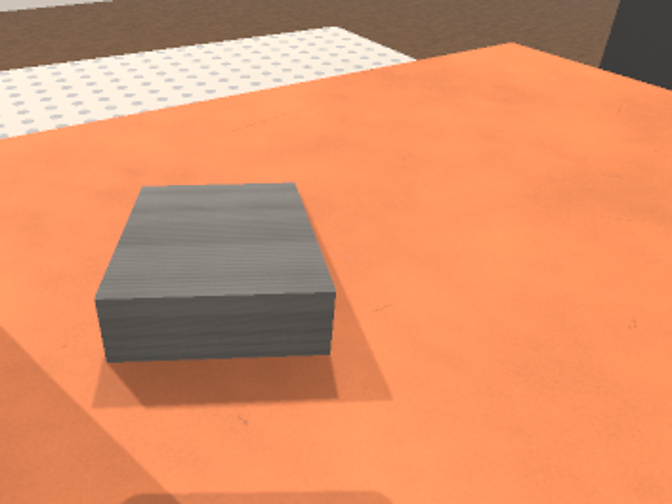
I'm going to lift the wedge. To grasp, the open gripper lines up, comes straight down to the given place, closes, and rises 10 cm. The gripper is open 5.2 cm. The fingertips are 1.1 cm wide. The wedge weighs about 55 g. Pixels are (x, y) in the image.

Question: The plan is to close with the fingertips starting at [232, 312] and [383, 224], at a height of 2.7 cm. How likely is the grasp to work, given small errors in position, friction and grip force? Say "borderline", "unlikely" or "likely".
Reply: unlikely
